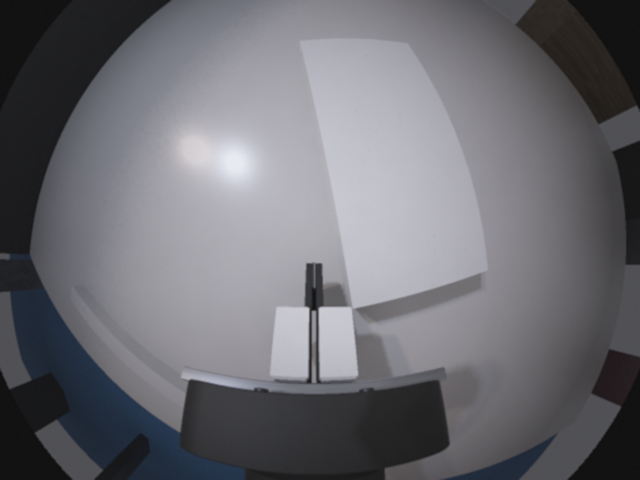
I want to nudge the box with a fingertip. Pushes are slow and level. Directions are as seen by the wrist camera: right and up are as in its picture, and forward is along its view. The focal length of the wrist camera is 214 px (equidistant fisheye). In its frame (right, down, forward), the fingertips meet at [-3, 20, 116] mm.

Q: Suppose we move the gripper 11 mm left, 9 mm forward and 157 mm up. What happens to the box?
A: It slides along with almost no turn.
